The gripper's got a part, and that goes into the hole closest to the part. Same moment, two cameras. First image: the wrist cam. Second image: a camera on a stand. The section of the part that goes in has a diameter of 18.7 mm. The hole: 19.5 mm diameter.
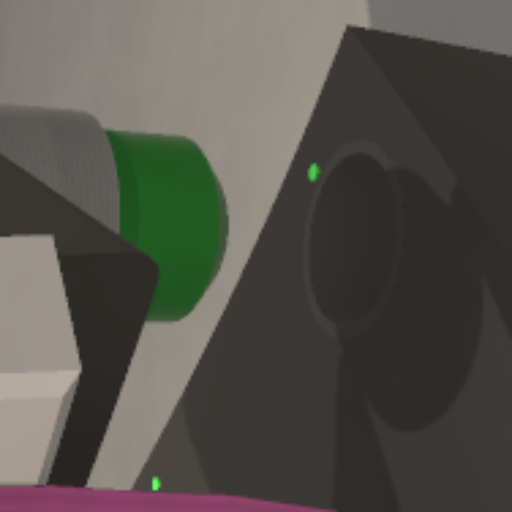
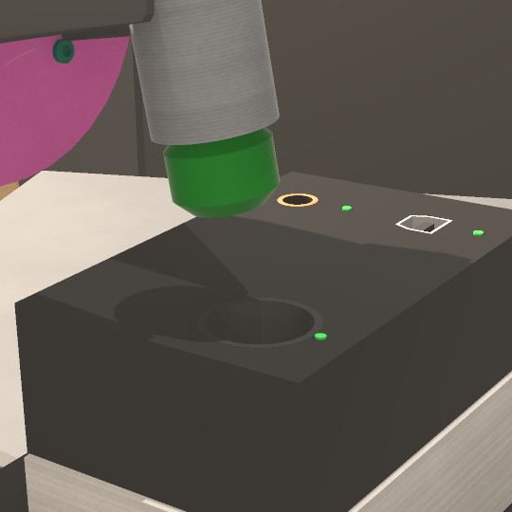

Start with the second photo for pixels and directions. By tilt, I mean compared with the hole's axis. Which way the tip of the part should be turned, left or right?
It should be turned to the left.
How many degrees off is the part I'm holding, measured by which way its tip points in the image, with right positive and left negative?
8°
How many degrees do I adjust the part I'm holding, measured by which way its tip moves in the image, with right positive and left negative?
-8°
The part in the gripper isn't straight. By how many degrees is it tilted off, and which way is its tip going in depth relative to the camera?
3°, tip toward the camera
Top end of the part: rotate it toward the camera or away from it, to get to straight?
Toward
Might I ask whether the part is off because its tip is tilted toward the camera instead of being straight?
Yes
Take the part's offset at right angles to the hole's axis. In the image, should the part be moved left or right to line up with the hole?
Right
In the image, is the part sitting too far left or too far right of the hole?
Left
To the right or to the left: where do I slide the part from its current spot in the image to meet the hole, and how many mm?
To the right, 5.0 mm
